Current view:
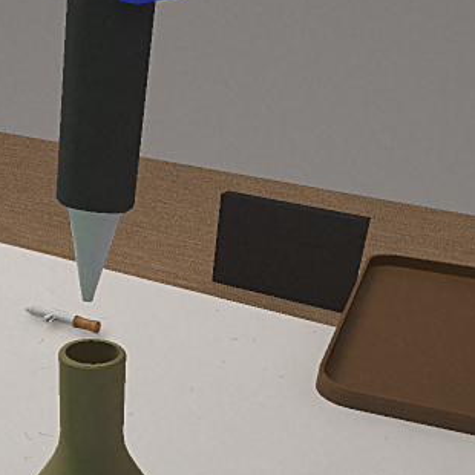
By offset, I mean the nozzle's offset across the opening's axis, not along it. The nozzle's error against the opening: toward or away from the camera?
Away
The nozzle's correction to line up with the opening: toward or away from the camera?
Toward
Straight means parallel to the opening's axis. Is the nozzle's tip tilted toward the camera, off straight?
Yes.
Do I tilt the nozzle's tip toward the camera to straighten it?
No.
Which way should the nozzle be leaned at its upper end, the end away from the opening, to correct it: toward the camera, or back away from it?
Toward the camera
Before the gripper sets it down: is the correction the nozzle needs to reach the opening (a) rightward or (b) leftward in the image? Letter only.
a
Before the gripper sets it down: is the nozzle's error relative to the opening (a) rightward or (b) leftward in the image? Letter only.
b
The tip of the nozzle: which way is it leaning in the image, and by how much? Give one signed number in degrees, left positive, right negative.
4°
